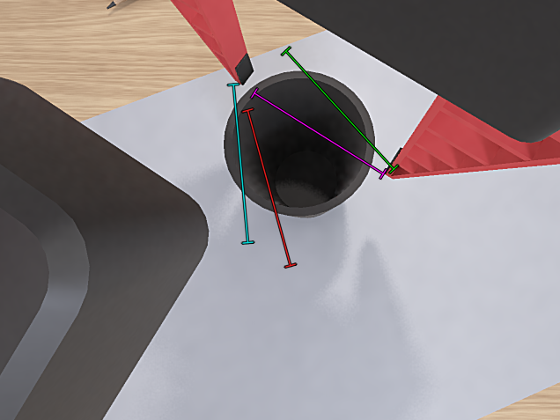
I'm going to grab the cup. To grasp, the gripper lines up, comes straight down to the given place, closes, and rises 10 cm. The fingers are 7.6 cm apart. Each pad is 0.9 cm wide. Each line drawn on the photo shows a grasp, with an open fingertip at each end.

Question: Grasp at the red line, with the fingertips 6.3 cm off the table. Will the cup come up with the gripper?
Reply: No.
